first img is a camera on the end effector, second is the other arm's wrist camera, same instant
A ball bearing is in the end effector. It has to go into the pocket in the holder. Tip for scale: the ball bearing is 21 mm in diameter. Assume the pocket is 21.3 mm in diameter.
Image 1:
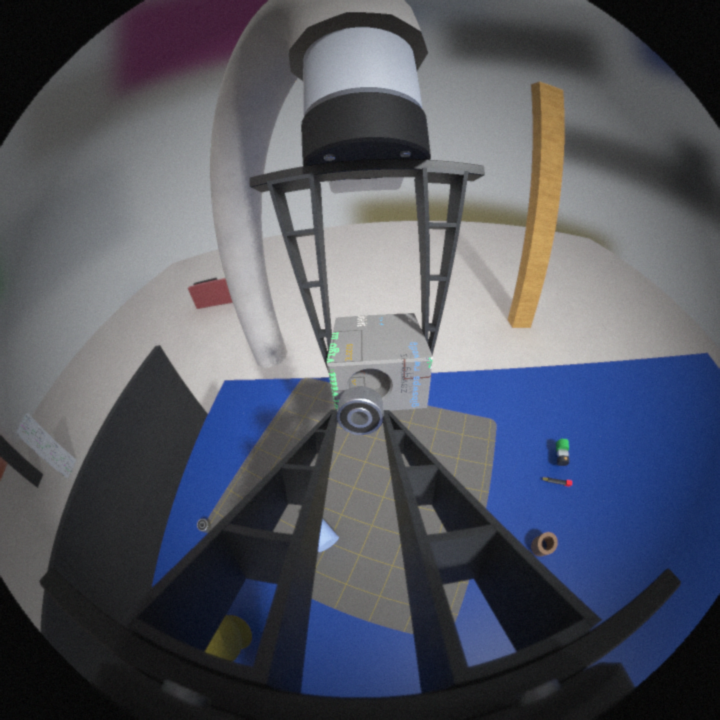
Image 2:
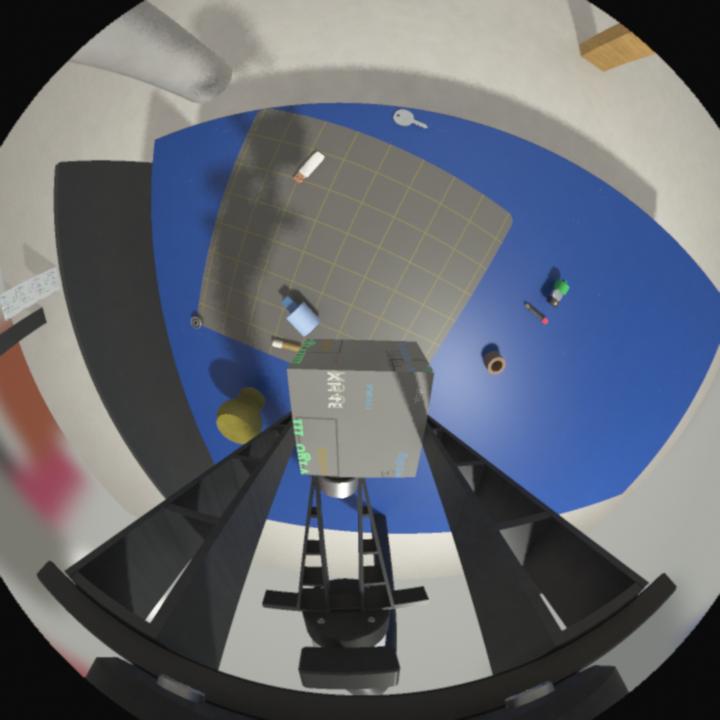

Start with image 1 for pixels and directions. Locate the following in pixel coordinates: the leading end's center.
(361, 404)
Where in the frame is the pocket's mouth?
(369, 387)
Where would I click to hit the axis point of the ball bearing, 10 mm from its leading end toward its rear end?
(359, 418)
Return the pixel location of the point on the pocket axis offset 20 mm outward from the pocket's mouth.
(370, 415)
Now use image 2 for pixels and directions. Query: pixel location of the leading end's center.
(338, 470)
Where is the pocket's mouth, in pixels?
(347, 456)
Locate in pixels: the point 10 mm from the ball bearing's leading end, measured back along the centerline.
(338, 484)
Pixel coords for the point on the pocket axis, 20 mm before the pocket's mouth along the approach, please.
(347, 482)
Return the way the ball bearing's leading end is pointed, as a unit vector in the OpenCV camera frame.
[0.08, -0.96, -0.26]
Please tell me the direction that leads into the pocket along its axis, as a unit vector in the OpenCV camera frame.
[0.03, -0.92, -0.38]
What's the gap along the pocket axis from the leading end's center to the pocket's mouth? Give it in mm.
12 mm
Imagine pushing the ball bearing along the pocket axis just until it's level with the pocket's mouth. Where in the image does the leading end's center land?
(338, 454)
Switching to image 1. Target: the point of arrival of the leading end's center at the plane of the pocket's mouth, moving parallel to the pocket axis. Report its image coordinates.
(361, 388)
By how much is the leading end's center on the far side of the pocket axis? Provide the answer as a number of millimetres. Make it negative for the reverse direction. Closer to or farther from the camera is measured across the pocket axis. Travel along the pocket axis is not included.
+1
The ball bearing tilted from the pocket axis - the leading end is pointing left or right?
Right
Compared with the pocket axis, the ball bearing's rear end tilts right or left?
Left
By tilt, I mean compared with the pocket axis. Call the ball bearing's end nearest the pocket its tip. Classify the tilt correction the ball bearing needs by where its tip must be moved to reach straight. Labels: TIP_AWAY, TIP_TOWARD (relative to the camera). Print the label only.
TIP_TOWARD
